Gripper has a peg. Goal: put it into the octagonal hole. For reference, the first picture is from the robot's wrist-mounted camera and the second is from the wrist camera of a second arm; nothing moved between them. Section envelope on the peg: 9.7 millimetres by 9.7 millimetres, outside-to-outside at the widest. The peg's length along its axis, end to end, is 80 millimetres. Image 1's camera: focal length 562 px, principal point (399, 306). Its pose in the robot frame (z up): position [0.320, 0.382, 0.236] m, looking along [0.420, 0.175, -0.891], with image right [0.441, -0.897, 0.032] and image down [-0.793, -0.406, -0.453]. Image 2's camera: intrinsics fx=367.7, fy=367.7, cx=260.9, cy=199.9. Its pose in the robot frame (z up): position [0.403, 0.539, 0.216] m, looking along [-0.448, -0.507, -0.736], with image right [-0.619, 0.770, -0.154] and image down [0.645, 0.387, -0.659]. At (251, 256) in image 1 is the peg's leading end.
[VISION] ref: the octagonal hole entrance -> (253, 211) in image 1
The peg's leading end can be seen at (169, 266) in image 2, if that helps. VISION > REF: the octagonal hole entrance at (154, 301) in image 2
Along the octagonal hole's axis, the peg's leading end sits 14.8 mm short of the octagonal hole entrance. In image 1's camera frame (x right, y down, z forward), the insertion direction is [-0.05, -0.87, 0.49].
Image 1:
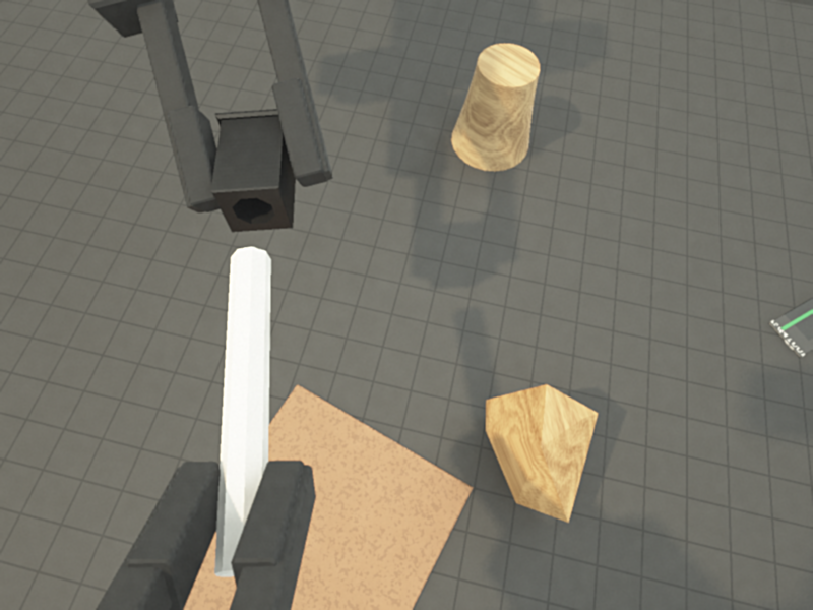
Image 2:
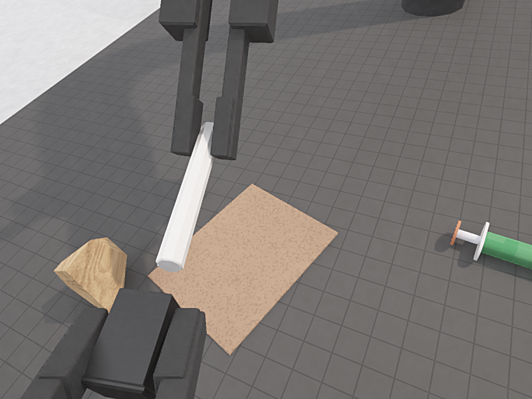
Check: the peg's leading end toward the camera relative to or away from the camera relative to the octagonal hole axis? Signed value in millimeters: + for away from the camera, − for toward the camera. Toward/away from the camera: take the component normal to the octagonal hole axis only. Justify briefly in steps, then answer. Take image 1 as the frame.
Image 1: leading end at (251, 256), octagonal hole at (253, 211)
Image 2: leading end at (169, 266), octagonal hole at (154, 301)
Let g be the gap along the axis, d the offset away from image 1's camera, and s the offset to the right in image 1
s ≈ 0.5 mm
In image 1 it looks 12.5 mm out along the axis: 0.78 g + 0.62 d = 12.5
In image 2 it looks 13.6 mm out along the axis: 0.95 g - 0.23 d - 0.22 s = 13.6
Solving: g = 14.8 mm, d = 1.5 mm
Final answer: 1.5
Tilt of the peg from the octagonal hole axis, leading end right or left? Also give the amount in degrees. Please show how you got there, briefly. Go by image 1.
Leading end at (251, 256)
50 mm back along its center line: (245, 434)
If it were straight, that would be at (234, 434)
The difference has a component of 11.0 px right
At about 4.43 px/mm, that's 11.0 / 4.43 = 2.5 mm
Its back end leans asin(2.5 / 50) = 3° that way, so its leading end points left
Final answer: 3° left
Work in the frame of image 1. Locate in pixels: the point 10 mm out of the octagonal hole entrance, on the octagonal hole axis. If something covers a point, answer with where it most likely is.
(251, 239)
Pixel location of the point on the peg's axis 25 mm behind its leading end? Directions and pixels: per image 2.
(185, 213)
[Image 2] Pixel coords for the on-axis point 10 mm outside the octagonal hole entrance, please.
(163, 275)
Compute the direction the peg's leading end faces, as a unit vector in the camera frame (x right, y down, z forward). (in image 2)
[-0.12, 0.77, -0.63]
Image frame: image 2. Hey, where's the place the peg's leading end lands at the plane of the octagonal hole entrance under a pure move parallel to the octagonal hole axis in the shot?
(156, 303)
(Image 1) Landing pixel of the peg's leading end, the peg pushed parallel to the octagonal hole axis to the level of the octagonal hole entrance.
(255, 214)
